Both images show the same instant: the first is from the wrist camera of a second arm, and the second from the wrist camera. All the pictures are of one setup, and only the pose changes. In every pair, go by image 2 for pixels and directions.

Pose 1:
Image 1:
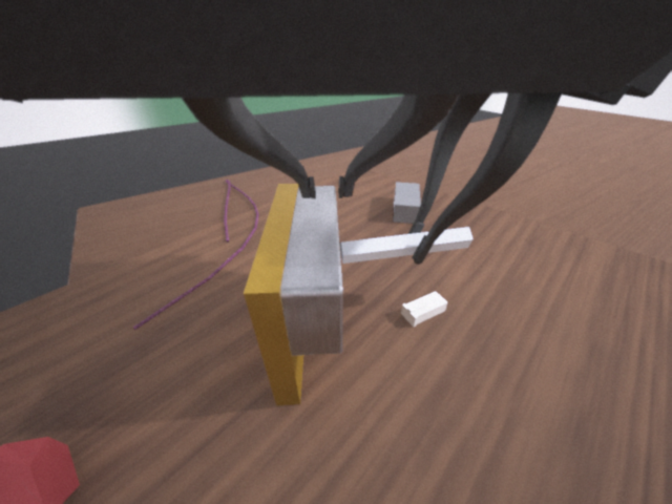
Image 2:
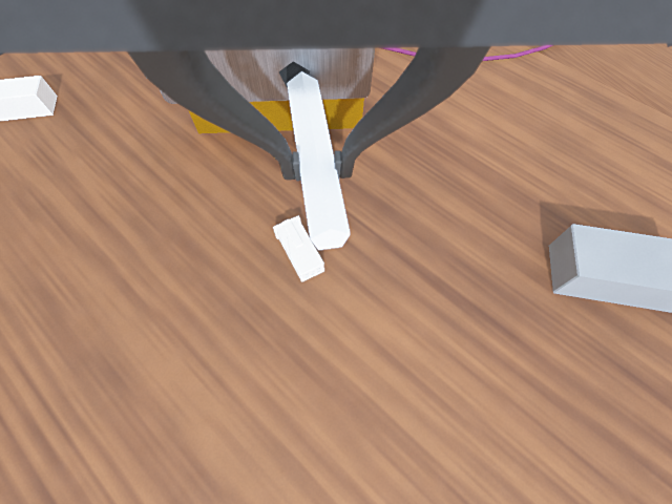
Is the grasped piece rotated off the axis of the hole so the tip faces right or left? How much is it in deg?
Left, 6 deg
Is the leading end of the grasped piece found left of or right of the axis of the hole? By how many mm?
Right, 3.3 mm
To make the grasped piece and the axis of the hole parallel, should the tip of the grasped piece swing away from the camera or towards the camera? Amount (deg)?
Towards, 2 deg
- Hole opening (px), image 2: [294, 76]

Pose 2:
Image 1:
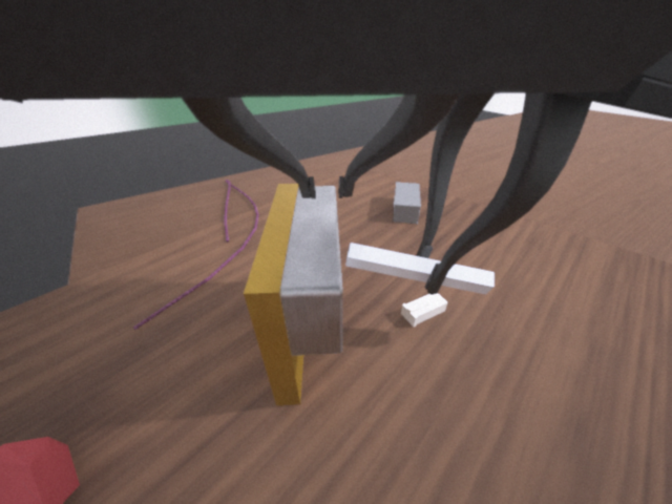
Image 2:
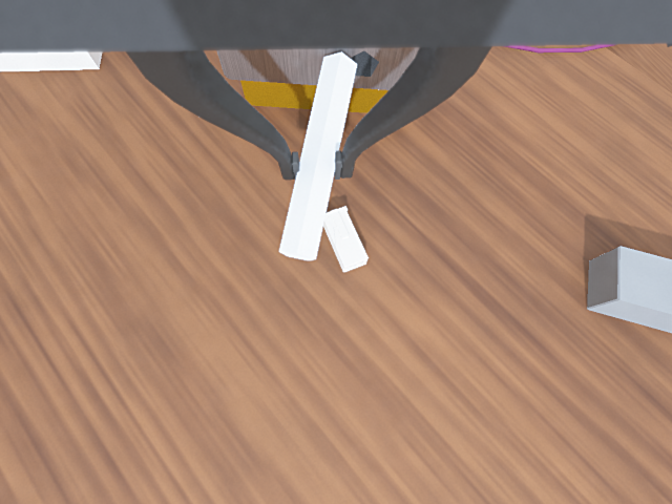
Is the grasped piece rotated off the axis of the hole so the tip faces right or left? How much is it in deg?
Right, 9 deg
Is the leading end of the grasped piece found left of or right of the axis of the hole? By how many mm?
Left, 9.2 mm
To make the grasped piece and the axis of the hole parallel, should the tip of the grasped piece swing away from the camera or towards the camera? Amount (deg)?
Away, 10 deg
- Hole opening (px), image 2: [362, 65]

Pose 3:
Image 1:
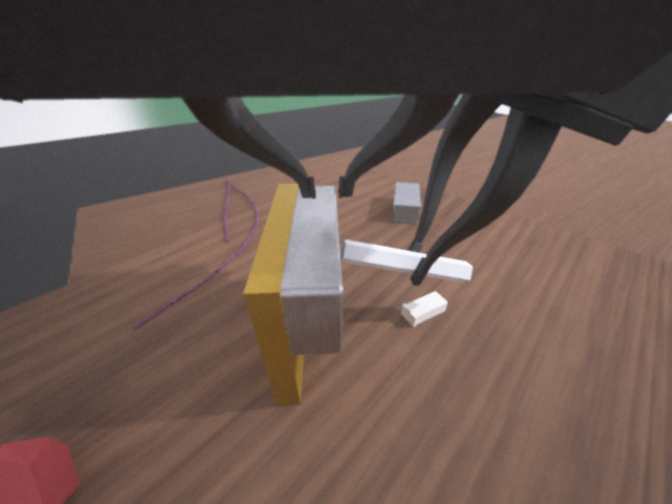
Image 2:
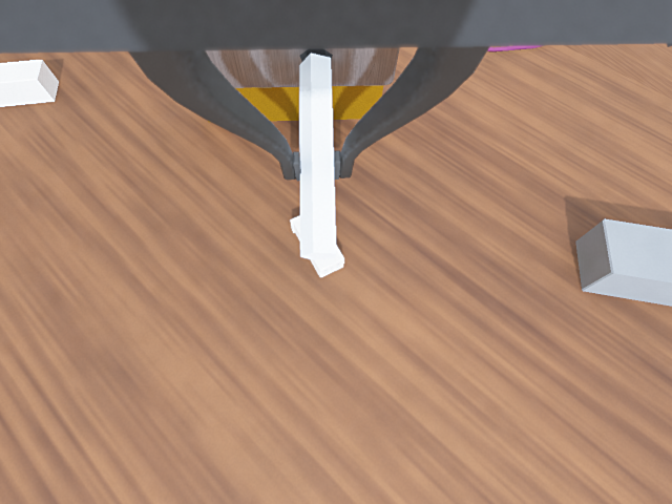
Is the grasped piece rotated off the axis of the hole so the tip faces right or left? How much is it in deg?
Right, 1 deg
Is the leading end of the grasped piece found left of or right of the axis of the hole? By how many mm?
Right, 0.1 mm
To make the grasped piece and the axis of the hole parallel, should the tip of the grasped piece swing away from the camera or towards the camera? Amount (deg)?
Away, 14 deg
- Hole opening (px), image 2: [316, 60]
